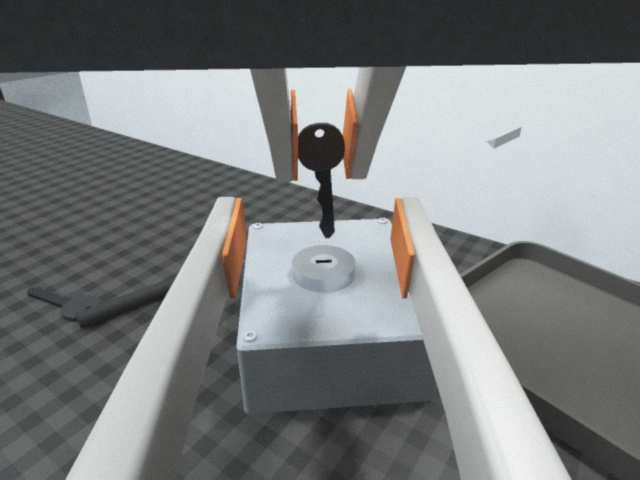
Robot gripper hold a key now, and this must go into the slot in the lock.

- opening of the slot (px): (323, 261)
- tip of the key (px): (327, 237)
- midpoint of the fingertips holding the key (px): (320, 163)
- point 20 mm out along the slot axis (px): (324, 225)
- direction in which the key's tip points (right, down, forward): [0.07, 0.87, 0.49]
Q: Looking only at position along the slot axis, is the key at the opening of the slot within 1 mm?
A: no
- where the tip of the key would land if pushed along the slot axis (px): (327, 266)
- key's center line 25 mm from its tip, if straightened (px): (327, 187)
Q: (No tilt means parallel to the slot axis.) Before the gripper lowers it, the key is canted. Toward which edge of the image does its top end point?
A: Left
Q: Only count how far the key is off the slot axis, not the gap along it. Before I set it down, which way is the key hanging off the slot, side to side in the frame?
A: Right
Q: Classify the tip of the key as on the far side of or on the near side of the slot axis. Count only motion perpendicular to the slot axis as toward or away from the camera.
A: near side
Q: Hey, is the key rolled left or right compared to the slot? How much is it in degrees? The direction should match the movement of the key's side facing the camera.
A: Hard to tell from this view: somewhere between 4° left and 25° right. A closer look or another angle would help.
